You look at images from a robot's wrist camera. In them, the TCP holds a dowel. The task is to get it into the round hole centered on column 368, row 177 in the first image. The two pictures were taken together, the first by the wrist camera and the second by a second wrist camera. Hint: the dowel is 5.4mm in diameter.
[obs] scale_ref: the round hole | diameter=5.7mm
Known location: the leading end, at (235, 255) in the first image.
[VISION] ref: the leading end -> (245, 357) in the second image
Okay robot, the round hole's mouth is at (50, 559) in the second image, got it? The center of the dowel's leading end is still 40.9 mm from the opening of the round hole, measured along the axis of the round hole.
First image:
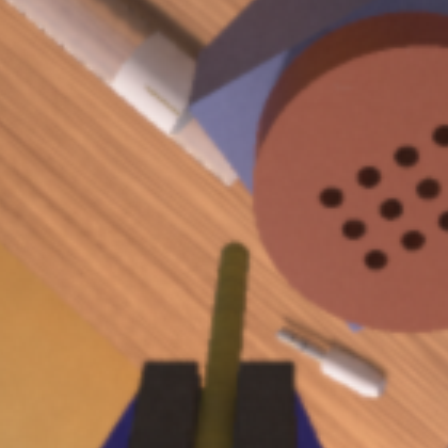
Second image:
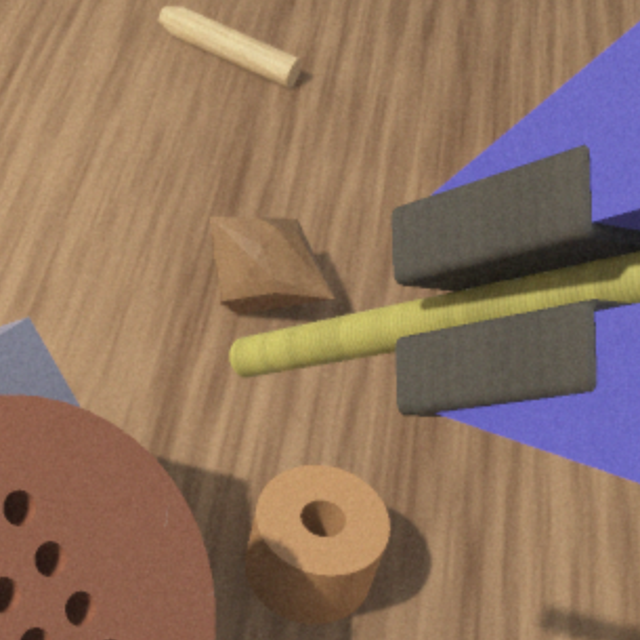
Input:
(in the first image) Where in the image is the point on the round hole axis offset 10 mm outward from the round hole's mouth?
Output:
(372, 202)
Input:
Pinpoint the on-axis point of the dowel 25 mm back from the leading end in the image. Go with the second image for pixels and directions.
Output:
(382, 331)
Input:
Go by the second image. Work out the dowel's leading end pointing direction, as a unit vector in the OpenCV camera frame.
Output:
[-0.61, 0.04, 0.79]
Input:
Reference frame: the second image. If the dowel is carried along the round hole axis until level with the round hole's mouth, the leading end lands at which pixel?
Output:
(96, 388)
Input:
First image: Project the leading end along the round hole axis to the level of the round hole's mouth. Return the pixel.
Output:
(244, 141)
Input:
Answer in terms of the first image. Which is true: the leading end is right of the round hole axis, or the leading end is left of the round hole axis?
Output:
Left
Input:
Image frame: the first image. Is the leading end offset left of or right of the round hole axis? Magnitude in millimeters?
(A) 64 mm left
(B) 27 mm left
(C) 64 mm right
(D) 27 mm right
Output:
B
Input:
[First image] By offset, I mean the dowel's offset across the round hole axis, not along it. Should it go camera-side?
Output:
No.
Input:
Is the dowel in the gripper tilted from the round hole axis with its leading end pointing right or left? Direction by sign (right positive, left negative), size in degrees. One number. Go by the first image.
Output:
0.3
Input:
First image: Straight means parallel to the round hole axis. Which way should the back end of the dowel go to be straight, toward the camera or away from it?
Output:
Away from the camera, by 3.5°.
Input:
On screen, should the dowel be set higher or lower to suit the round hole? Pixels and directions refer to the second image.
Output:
lower
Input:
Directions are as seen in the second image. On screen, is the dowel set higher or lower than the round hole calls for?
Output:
higher
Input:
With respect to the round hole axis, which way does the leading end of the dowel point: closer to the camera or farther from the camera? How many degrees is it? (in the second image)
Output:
3.5° closer
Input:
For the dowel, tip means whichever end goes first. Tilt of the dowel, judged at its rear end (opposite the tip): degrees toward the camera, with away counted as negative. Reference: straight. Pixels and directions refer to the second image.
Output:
-3.5°
